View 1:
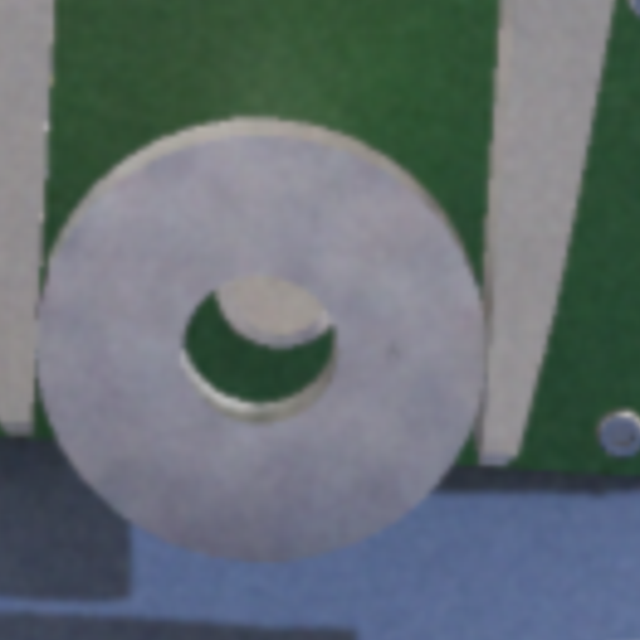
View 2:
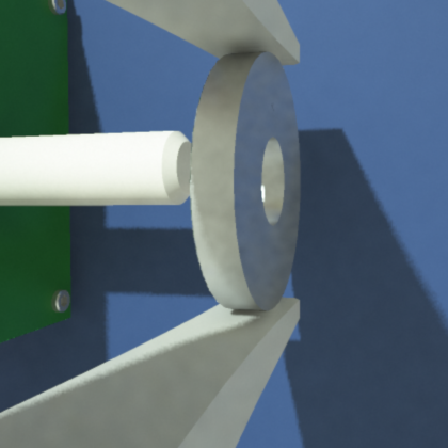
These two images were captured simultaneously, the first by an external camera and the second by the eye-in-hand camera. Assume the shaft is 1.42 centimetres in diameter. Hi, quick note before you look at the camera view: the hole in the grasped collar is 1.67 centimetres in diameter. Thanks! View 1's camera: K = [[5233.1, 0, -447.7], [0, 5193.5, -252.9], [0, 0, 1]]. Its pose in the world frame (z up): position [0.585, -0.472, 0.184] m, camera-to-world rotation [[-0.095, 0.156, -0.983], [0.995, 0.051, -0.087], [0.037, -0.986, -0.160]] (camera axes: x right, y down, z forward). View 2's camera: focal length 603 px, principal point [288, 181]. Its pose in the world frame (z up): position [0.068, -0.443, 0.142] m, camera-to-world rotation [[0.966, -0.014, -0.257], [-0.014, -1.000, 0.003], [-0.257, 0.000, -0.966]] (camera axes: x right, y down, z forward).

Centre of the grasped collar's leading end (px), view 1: [258, 330]
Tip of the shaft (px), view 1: [281, 289]
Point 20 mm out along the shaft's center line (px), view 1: [289, 337]
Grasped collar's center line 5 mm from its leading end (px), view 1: [259, 344]
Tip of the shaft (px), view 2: [187, 167]
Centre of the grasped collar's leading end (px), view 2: [237, 181]
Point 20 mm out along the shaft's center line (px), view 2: [288, 165]
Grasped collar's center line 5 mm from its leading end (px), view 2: [262, 181]
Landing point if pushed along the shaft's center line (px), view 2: [193, 181]
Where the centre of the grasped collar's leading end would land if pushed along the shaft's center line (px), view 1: [255, 308]
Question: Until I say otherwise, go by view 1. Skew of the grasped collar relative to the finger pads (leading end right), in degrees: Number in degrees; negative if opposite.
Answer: 0
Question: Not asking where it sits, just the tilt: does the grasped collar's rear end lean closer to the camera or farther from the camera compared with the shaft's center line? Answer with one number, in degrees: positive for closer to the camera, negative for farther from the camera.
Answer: -1
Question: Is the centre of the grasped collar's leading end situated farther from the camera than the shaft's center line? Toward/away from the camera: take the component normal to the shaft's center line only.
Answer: Yes
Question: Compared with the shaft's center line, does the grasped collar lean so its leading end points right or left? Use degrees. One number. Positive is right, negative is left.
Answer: 1
